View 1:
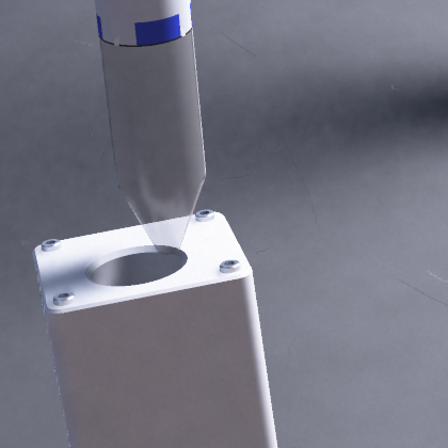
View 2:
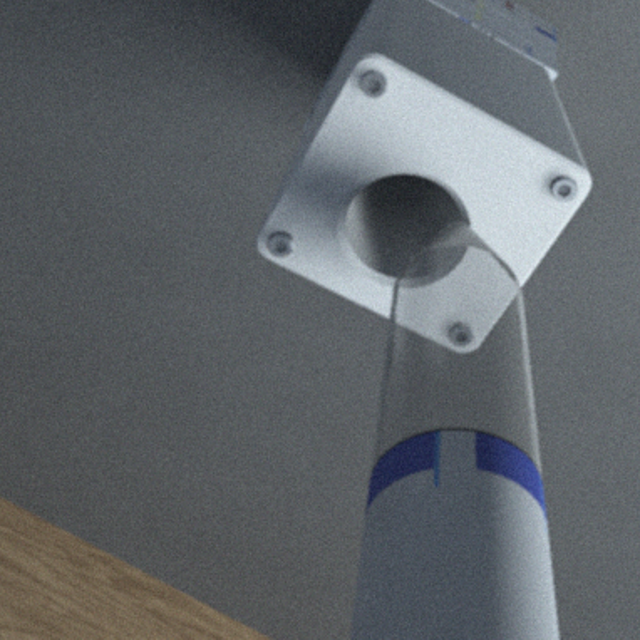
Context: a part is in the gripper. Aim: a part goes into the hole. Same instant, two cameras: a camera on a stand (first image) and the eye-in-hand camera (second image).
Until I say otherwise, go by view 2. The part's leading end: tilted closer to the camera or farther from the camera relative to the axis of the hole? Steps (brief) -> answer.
If it were straight, the part would be seen about 28° from end-on
It's seen about 34° from end-on
Its tail end leans 34 - 28 = 6° farther from the camera, so its leading end points closer to the camera
Answer: closer

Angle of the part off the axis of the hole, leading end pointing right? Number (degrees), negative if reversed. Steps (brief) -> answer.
Leading end at (457, 232)
50 mm back along its center line: (456, 416)
If it were straight, that would be at (460, 389)
The difference has a component of 2.8 px left
At about 6.52 px/mm, that's 2.8 / 6.52 = 0.4 mm
Its tail end leans asin(0.4 / 50) = 0° that way
Answer: 0

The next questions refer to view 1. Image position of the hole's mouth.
(136, 265)

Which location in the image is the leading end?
(168, 249)

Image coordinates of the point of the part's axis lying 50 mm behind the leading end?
(150, 78)

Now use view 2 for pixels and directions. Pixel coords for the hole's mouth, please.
(404, 230)

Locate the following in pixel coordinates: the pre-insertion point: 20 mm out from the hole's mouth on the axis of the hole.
(398, 281)

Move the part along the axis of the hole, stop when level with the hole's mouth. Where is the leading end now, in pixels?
(457, 231)

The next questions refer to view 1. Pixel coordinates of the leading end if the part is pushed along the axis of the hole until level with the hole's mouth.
(169, 251)

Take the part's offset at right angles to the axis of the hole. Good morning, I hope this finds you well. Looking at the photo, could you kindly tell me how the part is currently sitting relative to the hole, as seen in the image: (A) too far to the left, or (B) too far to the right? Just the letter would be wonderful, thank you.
B

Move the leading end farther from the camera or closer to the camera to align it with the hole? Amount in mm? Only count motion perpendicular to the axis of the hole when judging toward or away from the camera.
closer, 6.2 mm
